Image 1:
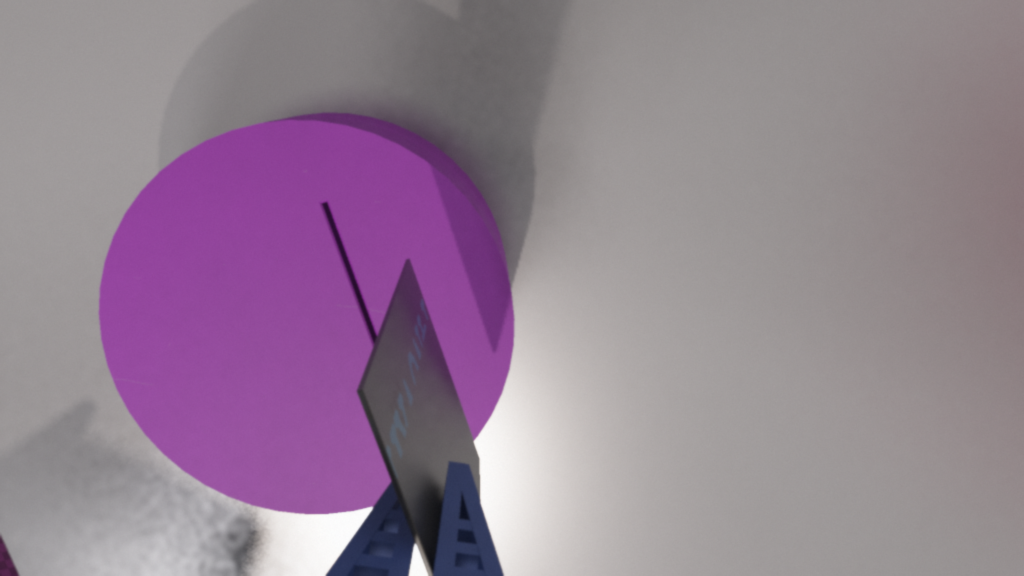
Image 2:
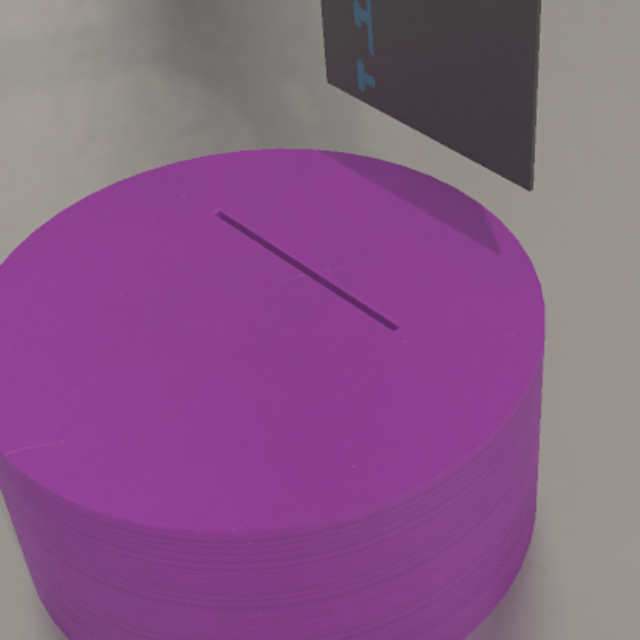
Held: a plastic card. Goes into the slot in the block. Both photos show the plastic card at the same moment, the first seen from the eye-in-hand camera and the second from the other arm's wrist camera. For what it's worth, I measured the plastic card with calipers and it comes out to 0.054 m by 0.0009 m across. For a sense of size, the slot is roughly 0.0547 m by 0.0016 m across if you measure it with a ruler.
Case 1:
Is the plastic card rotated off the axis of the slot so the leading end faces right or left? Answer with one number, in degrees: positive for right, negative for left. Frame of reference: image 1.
0
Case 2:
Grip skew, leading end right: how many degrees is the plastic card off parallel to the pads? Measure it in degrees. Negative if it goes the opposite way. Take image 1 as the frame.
-2
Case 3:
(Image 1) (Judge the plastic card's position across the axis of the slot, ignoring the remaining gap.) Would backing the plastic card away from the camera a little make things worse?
Yes
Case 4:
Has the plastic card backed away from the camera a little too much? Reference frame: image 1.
Yes
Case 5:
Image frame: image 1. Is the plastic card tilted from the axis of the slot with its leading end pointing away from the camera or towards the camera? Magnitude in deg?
0°
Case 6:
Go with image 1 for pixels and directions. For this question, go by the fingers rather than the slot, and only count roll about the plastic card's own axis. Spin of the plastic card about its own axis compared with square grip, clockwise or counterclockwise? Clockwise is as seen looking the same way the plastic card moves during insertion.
Counterclockwise
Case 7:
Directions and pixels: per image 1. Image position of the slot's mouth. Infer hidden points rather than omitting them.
(359, 297)
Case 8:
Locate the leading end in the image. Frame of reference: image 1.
(444, 362)
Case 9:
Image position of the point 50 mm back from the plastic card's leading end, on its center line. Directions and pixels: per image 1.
(435, 450)
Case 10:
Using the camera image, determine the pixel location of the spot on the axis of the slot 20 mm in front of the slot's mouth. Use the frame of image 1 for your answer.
(348, 317)
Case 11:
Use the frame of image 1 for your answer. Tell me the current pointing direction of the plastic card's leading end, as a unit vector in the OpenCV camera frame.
[-0.05, -0.24, 0.97]
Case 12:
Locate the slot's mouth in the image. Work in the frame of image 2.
(302, 266)
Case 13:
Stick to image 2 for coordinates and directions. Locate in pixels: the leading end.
(425, 134)
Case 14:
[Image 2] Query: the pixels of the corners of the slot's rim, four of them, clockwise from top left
(216, 214), (222, 210), (396, 323), (390, 327)
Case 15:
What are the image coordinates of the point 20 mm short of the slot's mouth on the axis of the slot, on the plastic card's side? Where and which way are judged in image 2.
(293, 184)
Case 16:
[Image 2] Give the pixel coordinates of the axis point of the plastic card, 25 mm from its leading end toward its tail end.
(422, 13)
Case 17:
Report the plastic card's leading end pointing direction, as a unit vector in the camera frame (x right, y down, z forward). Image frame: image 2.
[0.03, 0.70, 0.72]
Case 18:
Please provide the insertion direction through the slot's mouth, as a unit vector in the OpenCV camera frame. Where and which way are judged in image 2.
[0.03, 0.70, 0.72]
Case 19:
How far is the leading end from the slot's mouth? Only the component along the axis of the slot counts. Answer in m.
0.0285 m
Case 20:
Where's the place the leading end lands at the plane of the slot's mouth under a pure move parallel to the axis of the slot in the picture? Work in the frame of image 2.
(428, 253)
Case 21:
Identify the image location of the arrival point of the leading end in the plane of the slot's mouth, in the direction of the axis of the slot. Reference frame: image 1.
(448, 328)
